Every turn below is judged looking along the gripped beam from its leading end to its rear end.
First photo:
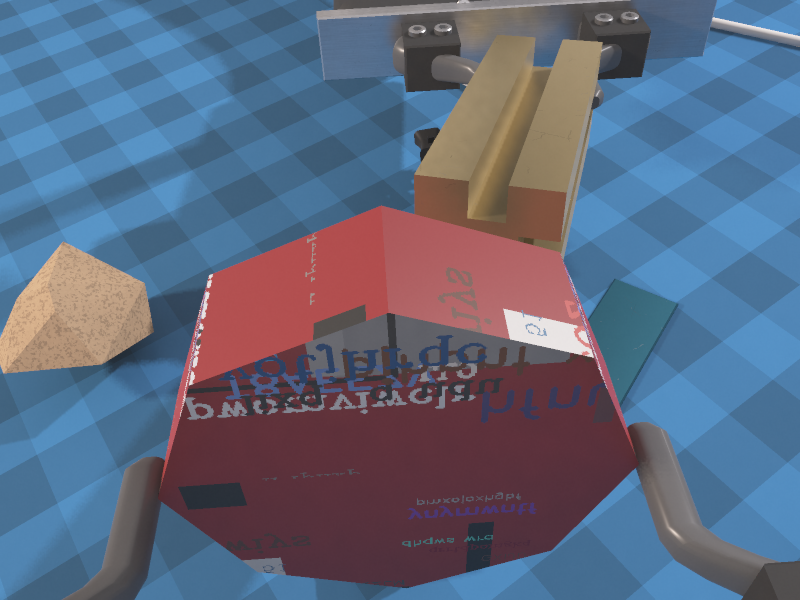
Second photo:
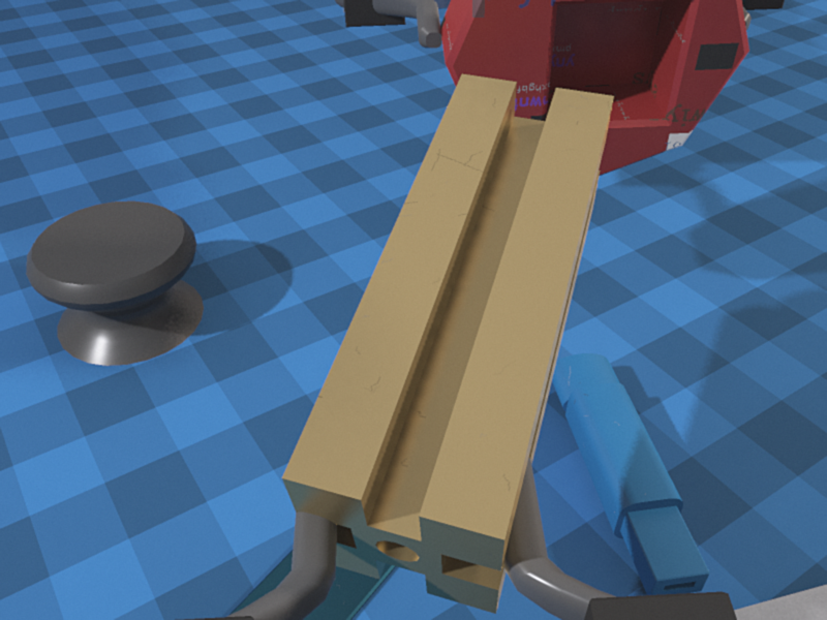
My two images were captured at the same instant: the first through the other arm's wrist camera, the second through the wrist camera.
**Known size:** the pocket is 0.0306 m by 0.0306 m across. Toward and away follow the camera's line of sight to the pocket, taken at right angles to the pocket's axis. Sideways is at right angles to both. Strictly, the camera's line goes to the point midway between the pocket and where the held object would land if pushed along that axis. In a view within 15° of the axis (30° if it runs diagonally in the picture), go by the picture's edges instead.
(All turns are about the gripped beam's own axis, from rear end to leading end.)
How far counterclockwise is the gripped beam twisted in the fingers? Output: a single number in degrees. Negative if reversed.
-1
